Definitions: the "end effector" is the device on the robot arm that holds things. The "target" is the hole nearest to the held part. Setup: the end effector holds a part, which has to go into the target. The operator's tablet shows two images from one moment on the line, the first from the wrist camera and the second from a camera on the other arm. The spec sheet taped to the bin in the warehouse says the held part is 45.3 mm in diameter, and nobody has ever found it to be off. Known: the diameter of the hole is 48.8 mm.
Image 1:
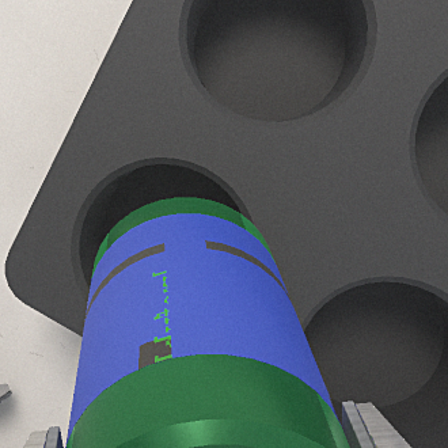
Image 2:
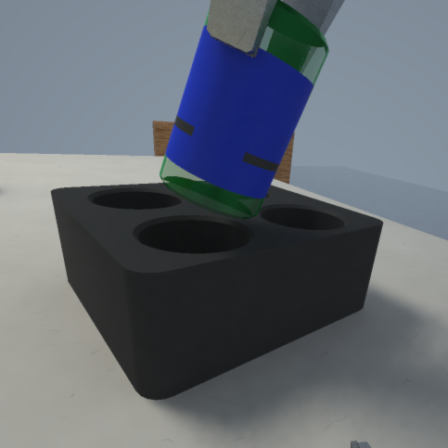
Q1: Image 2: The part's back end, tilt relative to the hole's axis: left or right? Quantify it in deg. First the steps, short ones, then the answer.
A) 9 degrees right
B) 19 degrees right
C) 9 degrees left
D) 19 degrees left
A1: Leading end at [209, 196]
50 mm back along its center line: [253, 79]
If it were straight, that would be at [210, 65]
The difference has a component of 43.1 px right
At about 2.62 px/mm, that's 43.1 / 2.62 = 16.5 mm
Its back end leans asin(16.5 / 50) = 19° that way, so its leading end points left
Answer: B
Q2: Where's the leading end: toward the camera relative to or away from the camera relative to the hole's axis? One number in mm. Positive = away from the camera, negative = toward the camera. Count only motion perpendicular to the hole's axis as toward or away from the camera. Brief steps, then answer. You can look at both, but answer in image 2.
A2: Image 2: leading end at [209, 196], hole at [195, 231]
Image 1: leading end at [183, 276], hole at [162, 252]
Let g be the gap along the axis, d the offset away from image 2's camera, and s the offset to the right in image 2
s ≈ 6.0 mm
In image 2 it looks 15.4 mm out along the axis: 0.95 g + 0.32 d - 0.01 s = 15.4
In image 1 it looks 2.6 mm out along the axis: 0.24 g - 0.86 d + 0.45 s = 2.6
Solving: g = 14.8 mm, d = 4.3 mm
Answer: 4.3
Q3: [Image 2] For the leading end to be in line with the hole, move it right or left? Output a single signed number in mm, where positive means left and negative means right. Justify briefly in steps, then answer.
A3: Leading end at [209, 196], hole at [195, 231]
Gap along the axis ≈ 14.8 mm
Pushed straight in, it lands at [209, 228]
Its miss has a component of 13.5 px right
Scale that way ≈ 2.24 px/mm
Offset = 13.5 / 2.24 = 6.0 mm
Answer: 6.0
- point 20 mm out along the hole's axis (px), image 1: [152, 270]
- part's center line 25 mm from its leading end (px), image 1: [190, 341]
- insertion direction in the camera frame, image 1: [0.14, 0.00, 0.99]
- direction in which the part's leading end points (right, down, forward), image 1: [-0.01, -0.30, 0.95]
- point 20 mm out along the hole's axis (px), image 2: [195, 186]
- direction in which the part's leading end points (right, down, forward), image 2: [-0.42, 0.83, 0.38]
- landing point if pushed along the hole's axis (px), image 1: [187, 262]
